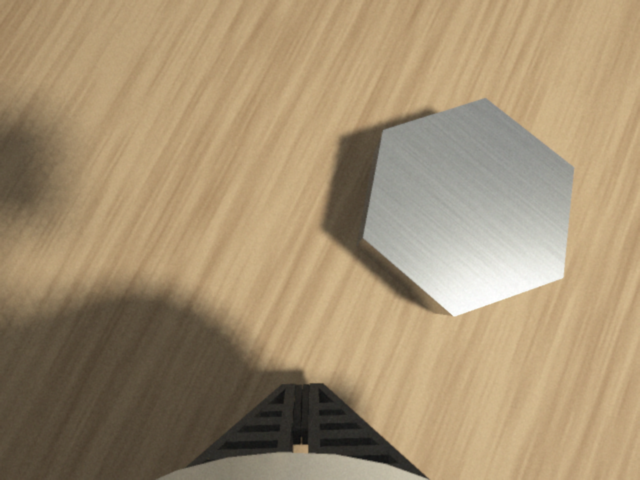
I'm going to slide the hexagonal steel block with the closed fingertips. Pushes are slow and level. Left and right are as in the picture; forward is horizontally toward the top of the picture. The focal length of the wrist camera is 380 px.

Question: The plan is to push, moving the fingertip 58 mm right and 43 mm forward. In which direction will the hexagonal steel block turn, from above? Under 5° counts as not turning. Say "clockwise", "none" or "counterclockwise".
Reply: counterclockwise
